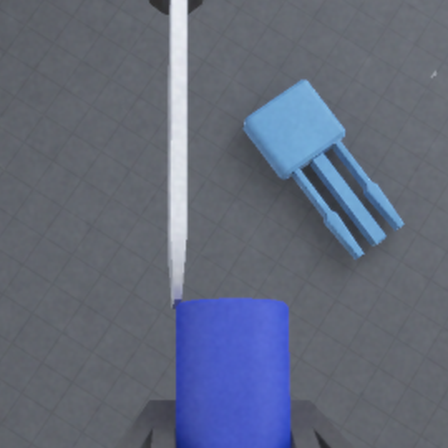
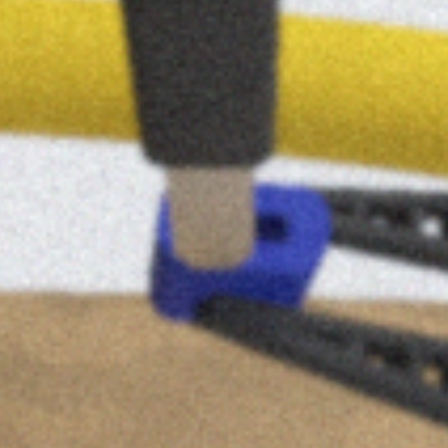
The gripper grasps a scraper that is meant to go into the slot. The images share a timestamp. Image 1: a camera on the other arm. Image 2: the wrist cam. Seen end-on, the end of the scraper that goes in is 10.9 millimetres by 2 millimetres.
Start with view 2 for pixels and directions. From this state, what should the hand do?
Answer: Swing the scraper's back end 5° right, pivoting on its leading end. Turn it 3° clockwise, as seen from its back end. Shift the scraper 2.4 mm right and 7.2 mm away from the camera. Then push it straight in.
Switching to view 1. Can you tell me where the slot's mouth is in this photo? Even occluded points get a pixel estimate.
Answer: (227, 311)
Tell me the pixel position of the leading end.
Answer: (176, 304)
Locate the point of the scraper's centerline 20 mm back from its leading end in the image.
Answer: (177, 163)
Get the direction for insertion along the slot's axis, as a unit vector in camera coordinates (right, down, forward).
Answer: [0.00, 0.99, -0.16]
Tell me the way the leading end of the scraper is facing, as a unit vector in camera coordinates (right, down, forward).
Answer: [0.00, 0.97, -0.26]
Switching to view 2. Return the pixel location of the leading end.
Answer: (215, 264)
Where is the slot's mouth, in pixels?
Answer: (243, 225)
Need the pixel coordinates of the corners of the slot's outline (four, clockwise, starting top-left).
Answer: (199, 207), (289, 215), (288, 244), (196, 236)
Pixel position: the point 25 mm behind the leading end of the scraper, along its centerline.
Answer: (211, 203)
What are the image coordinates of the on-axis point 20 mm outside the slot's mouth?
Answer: (257, 177)
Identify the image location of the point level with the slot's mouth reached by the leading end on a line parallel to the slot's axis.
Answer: (214, 267)
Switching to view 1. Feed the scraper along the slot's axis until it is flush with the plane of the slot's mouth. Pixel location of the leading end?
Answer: (176, 314)
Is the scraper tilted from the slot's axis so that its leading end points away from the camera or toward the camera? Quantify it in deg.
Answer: 6° toward
